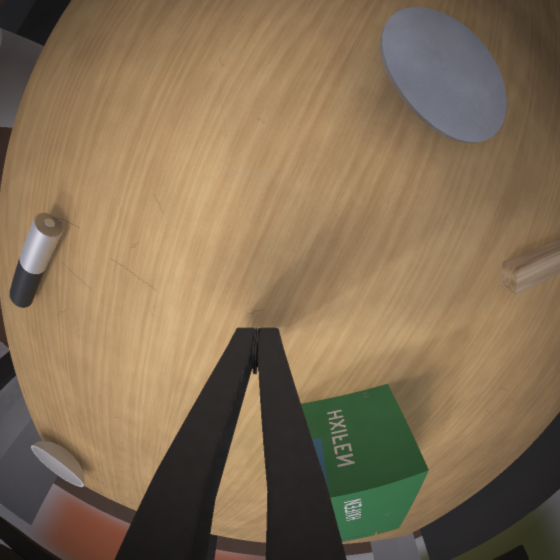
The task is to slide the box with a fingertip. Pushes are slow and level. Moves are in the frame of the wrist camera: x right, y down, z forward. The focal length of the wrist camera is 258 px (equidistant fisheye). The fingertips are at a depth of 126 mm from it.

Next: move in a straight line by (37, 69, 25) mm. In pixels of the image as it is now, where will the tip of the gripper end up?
(318, 427)

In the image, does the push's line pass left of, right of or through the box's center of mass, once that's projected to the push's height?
Through it

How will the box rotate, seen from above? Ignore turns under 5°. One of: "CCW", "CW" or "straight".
straight
